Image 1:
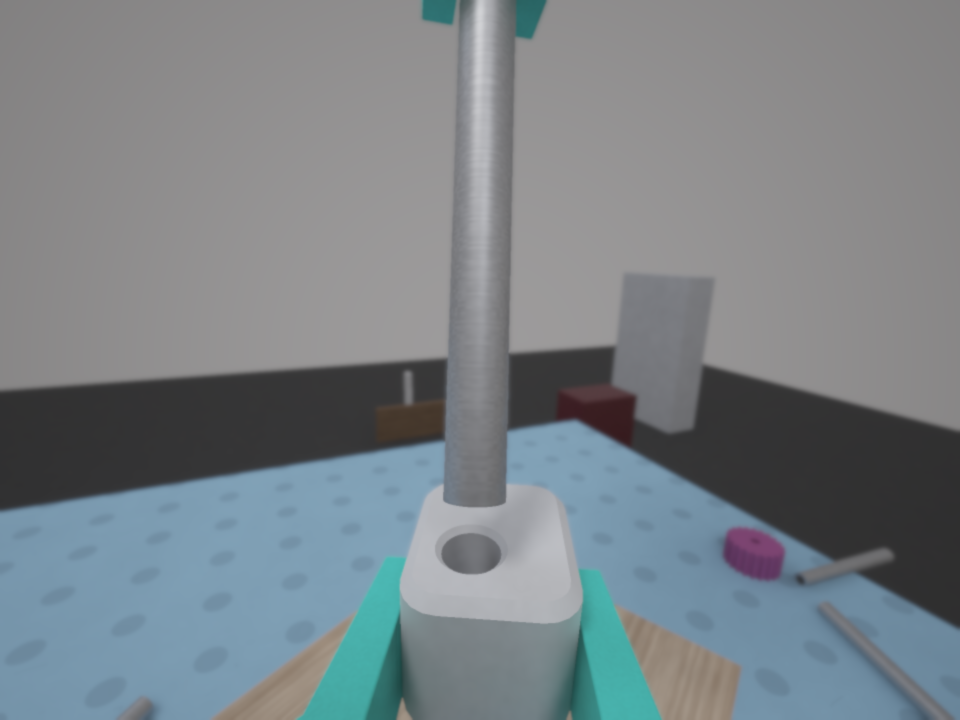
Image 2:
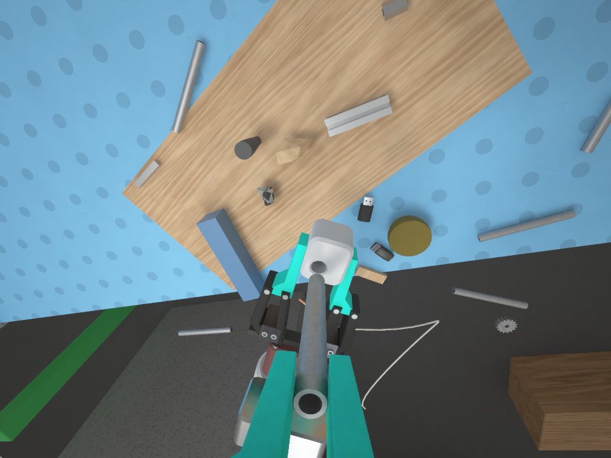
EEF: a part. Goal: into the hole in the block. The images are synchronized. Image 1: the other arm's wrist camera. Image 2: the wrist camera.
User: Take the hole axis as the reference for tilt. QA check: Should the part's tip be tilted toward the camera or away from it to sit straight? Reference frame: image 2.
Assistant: The tip should be tilted 22° toward the camera.
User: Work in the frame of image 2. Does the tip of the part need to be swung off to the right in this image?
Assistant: Yes.
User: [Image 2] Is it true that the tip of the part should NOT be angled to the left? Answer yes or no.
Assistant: yes
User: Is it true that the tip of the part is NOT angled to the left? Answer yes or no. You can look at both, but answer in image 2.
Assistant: no
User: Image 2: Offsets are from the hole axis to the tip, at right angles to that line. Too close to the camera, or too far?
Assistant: Too far.
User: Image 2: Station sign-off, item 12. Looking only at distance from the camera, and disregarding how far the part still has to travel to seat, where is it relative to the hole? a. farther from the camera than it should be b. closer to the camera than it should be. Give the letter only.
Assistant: a
